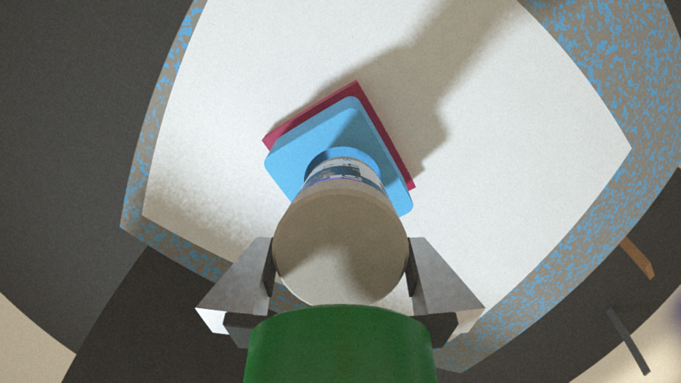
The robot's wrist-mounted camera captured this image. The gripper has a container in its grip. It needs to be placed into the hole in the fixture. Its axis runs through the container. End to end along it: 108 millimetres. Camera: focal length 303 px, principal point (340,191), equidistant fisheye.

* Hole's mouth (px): (342,183)
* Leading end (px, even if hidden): (343,195)
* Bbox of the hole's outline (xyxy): [303, 146, 381, 215]
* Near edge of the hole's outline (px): (342,146)
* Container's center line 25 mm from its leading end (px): (342,204)
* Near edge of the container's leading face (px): (343,158)
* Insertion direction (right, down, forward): [0.01, -0.48, 0.87]
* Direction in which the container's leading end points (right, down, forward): [0.02, -0.24, 0.97]
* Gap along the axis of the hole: 20.0 mm
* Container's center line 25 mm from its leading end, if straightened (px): (343,212)
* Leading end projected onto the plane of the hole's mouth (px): (343,183)

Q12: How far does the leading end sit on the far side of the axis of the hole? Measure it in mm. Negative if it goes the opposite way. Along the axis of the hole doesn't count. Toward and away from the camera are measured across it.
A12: 0.0

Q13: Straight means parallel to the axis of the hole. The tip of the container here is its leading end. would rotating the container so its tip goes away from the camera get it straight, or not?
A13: no

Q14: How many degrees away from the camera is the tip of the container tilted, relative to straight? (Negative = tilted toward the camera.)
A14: 15°

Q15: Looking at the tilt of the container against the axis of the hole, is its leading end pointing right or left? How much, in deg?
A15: Right, 1 degree
